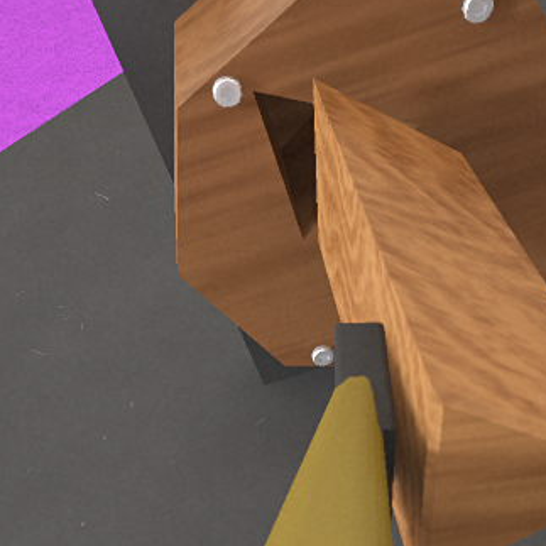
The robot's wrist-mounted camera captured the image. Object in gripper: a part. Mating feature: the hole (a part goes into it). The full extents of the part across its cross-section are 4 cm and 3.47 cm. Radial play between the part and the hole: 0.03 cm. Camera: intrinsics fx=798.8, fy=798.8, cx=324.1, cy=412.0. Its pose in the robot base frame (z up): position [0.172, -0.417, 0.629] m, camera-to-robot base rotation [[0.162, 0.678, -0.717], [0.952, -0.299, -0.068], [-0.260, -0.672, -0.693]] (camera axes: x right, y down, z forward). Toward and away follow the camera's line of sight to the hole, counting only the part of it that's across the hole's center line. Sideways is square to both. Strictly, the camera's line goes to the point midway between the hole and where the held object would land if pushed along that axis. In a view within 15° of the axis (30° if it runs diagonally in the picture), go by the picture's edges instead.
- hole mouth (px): [325, 155]
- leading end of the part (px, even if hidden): [364, 159]
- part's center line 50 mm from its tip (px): [412, 272]
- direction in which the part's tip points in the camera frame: [-0.15, -0.66, 0.74]
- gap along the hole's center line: 8 mm
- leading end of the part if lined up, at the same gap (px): [331, 171]
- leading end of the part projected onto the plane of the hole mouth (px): [357, 144]

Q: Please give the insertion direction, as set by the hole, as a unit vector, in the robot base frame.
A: [-1.00, 0.01, 0.00]

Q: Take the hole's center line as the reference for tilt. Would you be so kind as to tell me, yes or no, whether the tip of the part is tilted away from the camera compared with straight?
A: Yes

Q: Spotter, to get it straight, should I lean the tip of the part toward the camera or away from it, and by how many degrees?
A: Toward the camera, 2°

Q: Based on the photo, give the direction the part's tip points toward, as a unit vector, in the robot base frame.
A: [-1.00, 0.01, -0.03]

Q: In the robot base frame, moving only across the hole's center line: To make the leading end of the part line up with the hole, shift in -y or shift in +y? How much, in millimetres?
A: -y, 8 mm

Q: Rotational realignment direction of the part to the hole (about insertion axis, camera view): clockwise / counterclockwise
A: counterclockwise

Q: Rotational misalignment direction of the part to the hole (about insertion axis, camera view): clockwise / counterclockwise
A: clockwise
